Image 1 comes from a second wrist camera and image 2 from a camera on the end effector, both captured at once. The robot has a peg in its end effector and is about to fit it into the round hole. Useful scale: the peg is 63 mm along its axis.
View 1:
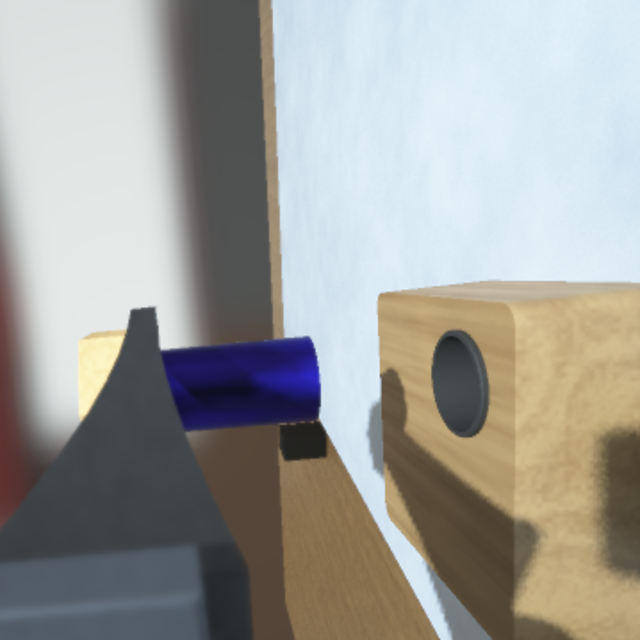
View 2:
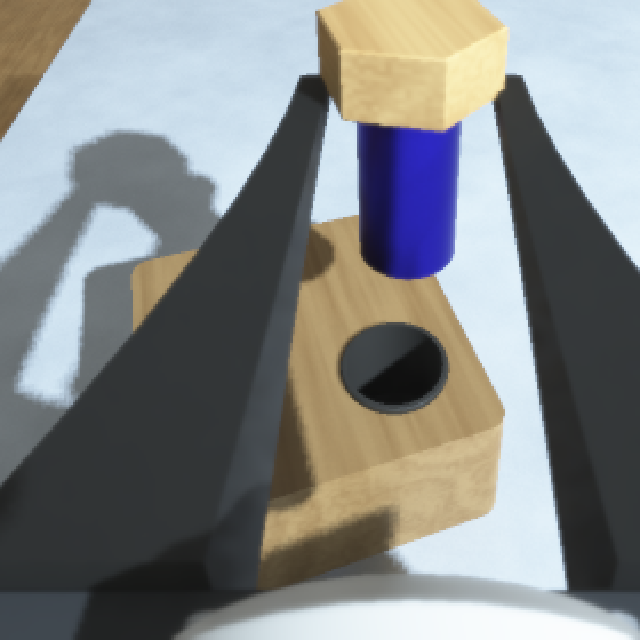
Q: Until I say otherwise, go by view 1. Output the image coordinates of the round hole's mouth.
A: [454, 384]
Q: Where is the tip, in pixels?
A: [311, 378]
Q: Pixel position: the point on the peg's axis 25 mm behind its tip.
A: [223, 386]
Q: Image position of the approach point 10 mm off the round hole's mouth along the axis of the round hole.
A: [417, 387]
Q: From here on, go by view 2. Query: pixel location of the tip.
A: [407, 245]
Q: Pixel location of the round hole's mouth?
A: [394, 362]
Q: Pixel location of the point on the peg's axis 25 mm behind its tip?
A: [408, 165]
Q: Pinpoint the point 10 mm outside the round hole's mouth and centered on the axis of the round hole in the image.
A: [394, 337]
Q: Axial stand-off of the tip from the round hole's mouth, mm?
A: 38 mm
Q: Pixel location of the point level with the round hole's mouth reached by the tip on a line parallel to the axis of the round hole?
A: [407, 347]
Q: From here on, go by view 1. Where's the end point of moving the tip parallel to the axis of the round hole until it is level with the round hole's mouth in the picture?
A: [447, 364]
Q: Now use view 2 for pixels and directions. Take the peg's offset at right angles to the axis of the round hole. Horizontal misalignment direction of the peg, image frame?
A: right
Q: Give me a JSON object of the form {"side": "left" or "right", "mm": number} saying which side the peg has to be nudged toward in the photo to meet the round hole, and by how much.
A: {"side": "left", "mm": 4}
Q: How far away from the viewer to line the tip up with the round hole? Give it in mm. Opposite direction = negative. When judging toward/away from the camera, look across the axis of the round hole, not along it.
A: -5
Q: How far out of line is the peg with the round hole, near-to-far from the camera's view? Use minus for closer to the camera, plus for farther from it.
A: +5 mm
